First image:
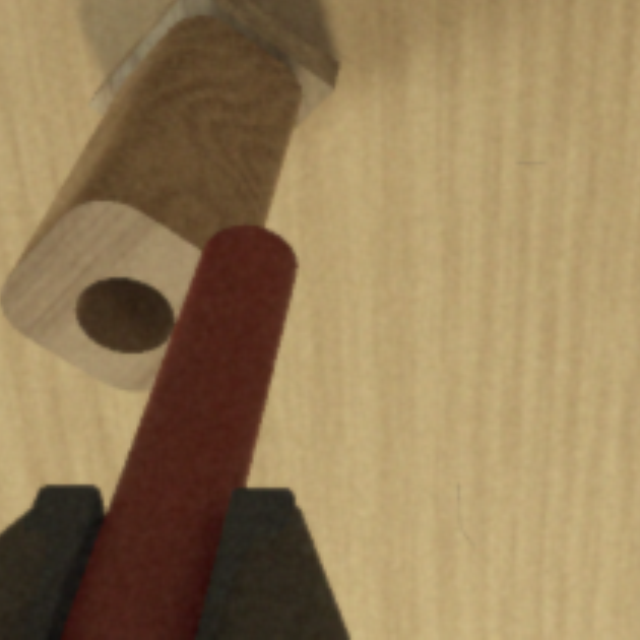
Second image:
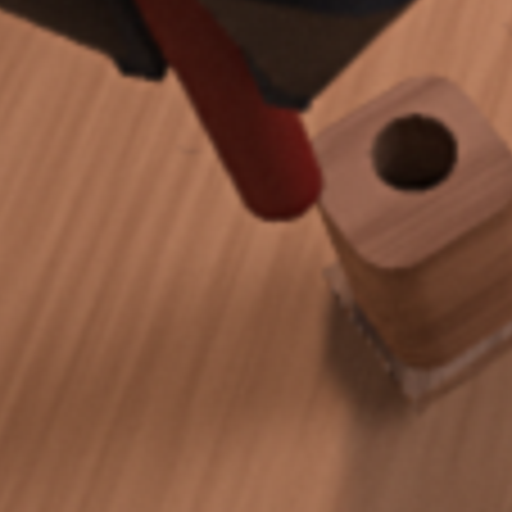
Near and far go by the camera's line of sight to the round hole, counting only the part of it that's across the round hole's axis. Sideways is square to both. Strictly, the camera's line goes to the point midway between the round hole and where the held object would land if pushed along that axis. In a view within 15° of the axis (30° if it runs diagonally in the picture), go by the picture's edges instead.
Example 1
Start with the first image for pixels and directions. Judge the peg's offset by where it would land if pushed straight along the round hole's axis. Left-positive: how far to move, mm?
14 mm
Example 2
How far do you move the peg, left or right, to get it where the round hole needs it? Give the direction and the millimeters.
14 mm left
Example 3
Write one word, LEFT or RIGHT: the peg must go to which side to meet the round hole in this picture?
LEFT
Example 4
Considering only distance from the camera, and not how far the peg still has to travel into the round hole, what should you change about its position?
Move it farther from the camera
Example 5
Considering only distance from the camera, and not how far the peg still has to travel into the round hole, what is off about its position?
It is too close to the camera
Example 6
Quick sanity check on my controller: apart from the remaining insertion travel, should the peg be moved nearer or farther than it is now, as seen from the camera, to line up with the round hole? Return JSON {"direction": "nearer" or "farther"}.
{"direction": "farther"}
